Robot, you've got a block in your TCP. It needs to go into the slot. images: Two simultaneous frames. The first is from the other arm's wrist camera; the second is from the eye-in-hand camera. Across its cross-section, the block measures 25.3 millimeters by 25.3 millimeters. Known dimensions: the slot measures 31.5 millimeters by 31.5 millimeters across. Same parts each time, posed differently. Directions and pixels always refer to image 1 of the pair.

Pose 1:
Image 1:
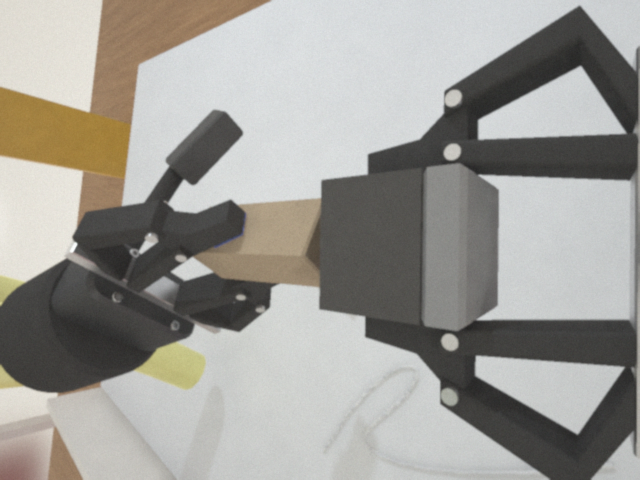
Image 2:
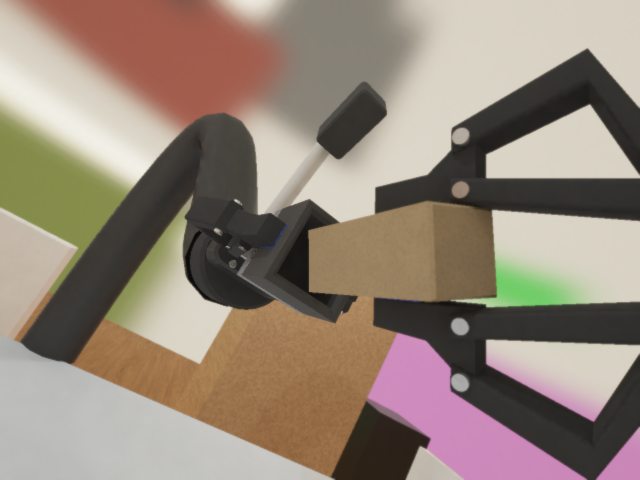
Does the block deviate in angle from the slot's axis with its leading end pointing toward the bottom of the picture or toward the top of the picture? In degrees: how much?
0 deg
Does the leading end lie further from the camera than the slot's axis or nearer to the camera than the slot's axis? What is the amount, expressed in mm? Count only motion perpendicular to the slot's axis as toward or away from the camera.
0.0 mm
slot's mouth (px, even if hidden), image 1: (353,245)
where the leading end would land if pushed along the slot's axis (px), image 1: (353,244)
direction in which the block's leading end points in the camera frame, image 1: [0.82, 0.00, -0.58]
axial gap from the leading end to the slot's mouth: 10.3 mm

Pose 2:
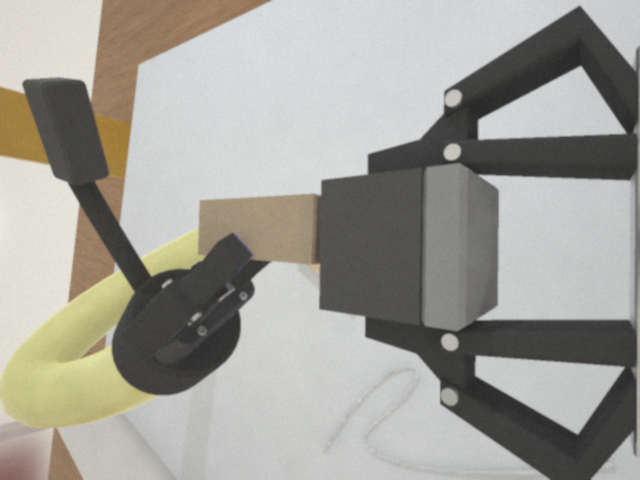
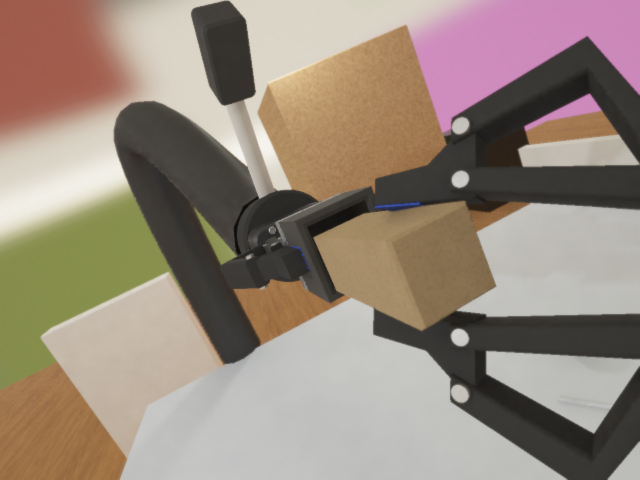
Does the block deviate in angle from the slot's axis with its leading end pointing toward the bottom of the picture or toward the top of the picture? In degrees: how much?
down, 1 deg
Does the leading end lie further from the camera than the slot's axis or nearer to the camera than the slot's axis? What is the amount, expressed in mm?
further, 0.9 mm
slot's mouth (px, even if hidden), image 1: (353,245)
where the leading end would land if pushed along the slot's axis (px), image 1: (354,230)
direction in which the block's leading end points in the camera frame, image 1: [0.81, 0.03, -0.59]
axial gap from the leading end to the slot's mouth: 9.2 mm

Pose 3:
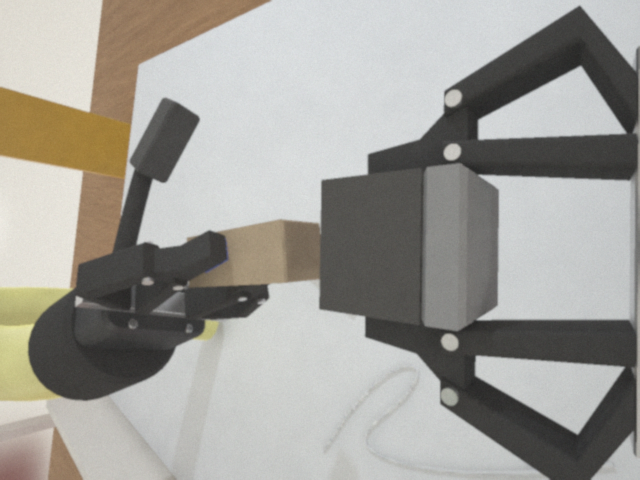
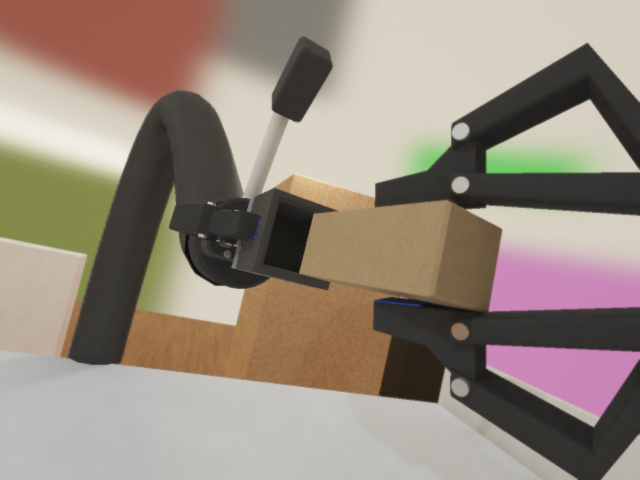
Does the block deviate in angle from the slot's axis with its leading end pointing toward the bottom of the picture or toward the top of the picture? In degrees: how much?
up, 6 deg
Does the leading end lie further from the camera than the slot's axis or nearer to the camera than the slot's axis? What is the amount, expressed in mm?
further, 4.6 mm
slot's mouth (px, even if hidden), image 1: (353,245)
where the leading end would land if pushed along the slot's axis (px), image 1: (359,252)
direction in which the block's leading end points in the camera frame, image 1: [0.79, -0.11, -0.61]
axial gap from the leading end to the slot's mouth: 26.6 mm

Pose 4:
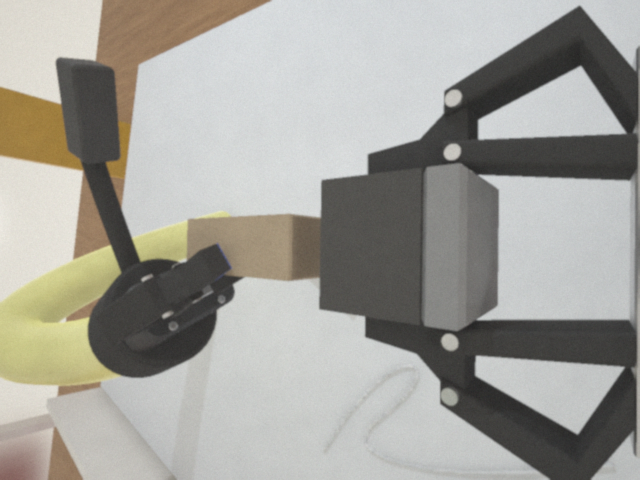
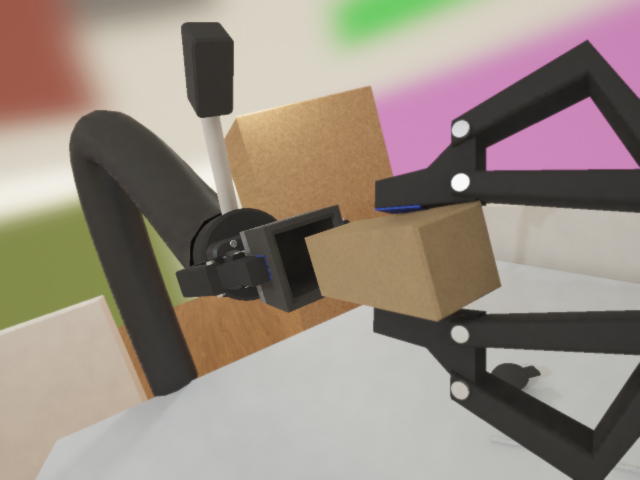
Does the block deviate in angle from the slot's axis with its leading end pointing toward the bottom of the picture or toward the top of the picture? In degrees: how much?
0 deg
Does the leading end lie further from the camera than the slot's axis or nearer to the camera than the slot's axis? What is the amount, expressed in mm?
further, 0.7 mm
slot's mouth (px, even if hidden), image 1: (353,245)
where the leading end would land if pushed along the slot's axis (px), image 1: (354,248)
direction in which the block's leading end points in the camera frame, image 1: [0.80, 0.01, -0.60]
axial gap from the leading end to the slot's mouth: 20.0 mm

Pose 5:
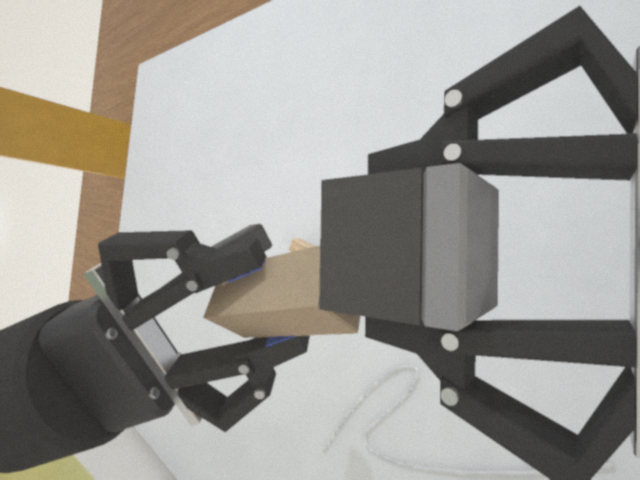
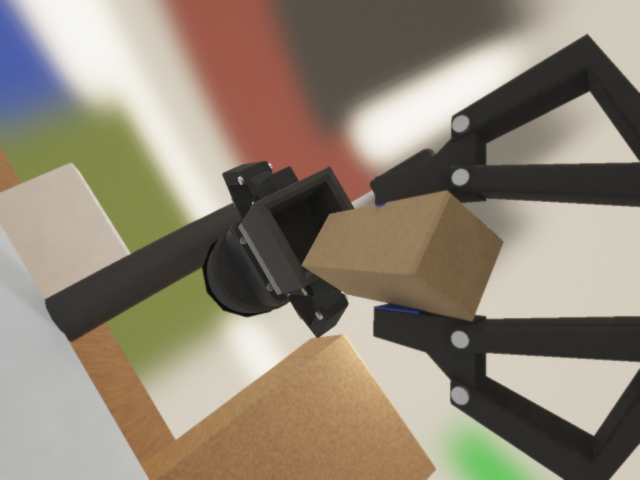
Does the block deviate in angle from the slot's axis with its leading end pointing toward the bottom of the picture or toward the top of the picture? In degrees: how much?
up, 11 deg
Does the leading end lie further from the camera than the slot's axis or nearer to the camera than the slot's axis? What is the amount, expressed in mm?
further, 2.1 mm
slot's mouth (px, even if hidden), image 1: (353,245)
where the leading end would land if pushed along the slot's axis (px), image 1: (354,289)
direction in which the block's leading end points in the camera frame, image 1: [0.77, -0.19, -0.61]
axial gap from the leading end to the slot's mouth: 3.4 mm

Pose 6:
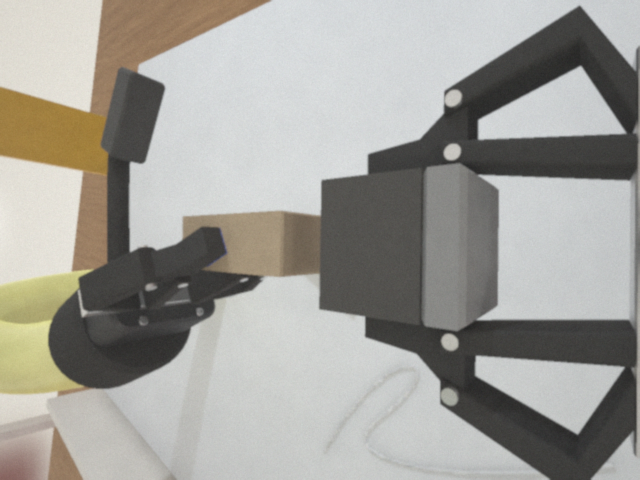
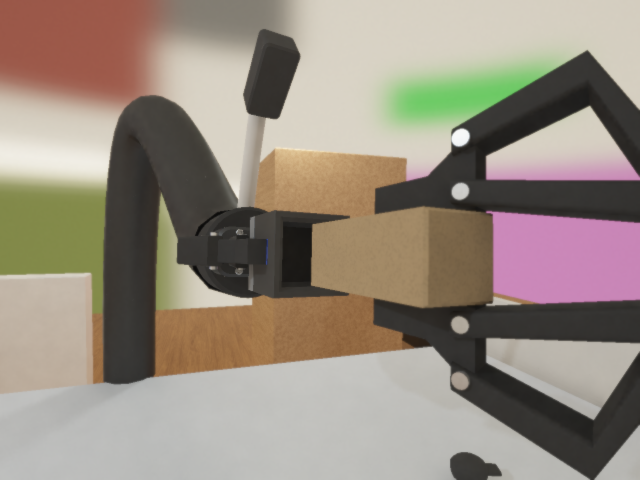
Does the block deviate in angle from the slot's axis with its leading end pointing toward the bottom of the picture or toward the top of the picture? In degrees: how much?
0 deg
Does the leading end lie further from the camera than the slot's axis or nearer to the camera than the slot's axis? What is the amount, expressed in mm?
0.0 mm
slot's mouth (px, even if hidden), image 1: (353,245)
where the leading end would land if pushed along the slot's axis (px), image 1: (353,245)
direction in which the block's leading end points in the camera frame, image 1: [0.79, 0.01, -0.61]
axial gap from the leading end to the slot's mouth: 23.6 mm
